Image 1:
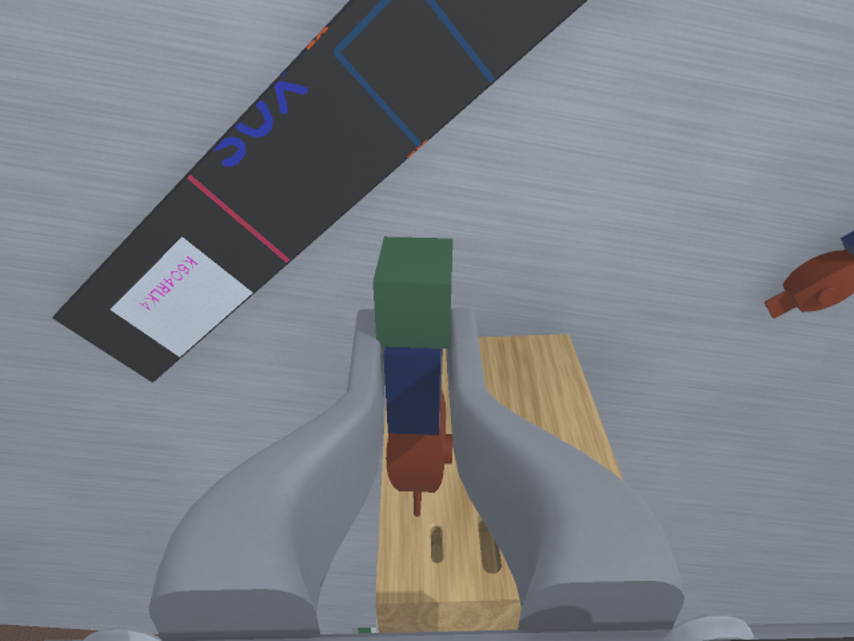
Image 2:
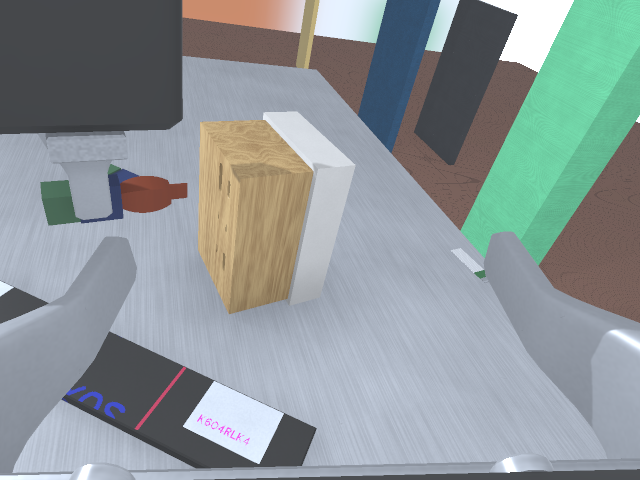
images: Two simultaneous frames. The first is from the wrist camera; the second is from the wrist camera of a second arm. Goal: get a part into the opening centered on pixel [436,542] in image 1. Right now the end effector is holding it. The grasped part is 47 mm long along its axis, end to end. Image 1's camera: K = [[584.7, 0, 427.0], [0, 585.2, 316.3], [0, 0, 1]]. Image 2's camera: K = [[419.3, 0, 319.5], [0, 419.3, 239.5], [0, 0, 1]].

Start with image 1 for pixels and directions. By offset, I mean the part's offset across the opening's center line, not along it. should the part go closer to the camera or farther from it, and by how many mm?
farther from the camera, 4 mm
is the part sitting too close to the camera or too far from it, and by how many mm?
too close to the camera, 4 mm
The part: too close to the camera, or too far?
Too close
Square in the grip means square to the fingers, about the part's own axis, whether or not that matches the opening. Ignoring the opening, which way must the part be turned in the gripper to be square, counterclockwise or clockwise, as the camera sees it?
It must be turned counterclockwise in the gripper.
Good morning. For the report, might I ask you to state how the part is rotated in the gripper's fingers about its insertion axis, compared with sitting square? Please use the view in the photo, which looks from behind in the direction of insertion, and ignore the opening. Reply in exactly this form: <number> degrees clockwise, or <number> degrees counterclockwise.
4 degrees clockwise
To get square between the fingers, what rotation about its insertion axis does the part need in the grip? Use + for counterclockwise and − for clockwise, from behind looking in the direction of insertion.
4°
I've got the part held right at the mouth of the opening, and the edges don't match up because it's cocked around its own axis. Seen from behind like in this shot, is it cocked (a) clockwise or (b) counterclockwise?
a
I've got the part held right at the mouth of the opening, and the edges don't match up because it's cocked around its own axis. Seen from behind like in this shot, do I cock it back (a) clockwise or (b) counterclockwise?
b
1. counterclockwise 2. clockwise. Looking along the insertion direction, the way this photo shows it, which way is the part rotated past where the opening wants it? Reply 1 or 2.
2
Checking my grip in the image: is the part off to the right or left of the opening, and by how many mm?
Left, 3 mm
